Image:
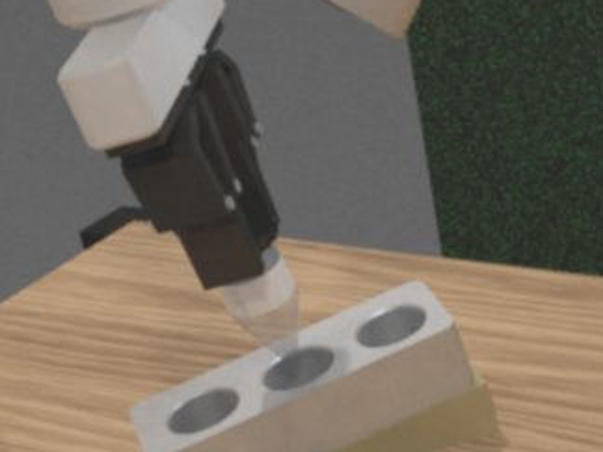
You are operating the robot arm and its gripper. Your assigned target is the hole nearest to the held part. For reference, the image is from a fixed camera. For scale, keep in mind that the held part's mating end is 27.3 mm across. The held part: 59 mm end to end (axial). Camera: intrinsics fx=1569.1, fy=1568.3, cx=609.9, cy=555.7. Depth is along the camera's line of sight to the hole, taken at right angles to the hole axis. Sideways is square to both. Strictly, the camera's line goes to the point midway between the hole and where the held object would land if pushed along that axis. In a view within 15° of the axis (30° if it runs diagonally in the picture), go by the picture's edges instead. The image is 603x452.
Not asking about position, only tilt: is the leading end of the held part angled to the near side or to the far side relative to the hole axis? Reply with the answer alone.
far side
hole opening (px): (297, 367)
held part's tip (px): (289, 354)
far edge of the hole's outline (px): (290, 351)
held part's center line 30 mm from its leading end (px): (260, 293)
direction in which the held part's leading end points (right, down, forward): [0.24, 0.70, 0.67]
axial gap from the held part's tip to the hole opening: 6 mm
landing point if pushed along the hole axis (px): (295, 367)
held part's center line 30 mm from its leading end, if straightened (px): (260, 291)
